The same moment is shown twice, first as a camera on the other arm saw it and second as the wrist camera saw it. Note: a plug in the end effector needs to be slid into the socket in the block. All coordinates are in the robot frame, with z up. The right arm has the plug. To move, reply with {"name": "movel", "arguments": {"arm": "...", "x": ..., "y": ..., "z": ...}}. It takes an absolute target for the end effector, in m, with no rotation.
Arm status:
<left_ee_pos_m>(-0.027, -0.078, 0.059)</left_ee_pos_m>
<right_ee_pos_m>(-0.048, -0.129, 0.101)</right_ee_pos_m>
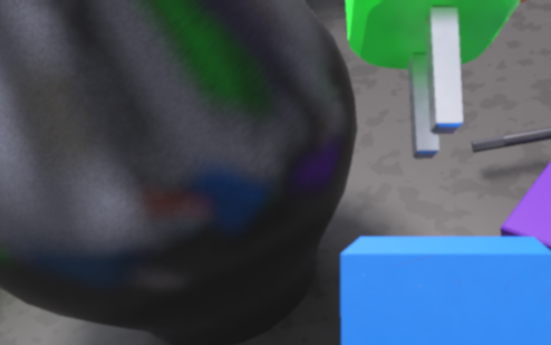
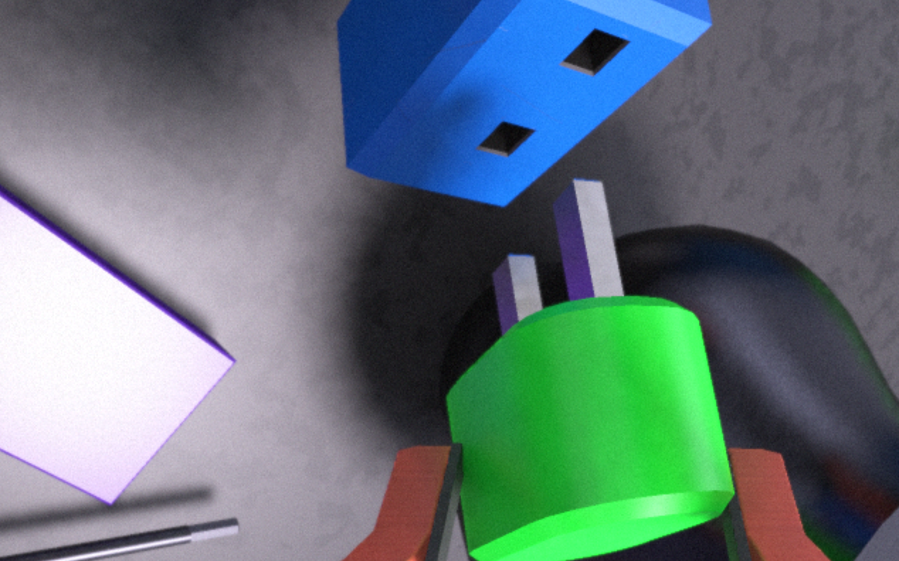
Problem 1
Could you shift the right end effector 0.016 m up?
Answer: {"name": "movel", "arguments": {"arm": "right", "x": -0.048, "y": -0.129, "z": 0.117}}
